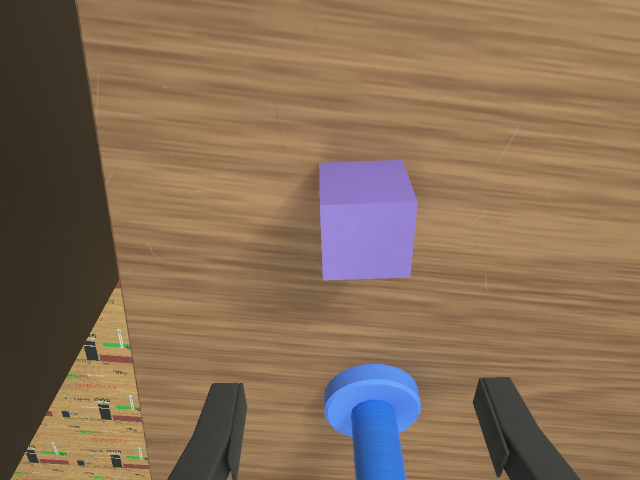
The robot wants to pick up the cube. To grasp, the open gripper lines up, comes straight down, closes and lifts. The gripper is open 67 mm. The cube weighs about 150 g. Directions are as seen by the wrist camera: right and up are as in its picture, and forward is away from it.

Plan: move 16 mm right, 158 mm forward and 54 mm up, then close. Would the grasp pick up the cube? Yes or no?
Yes
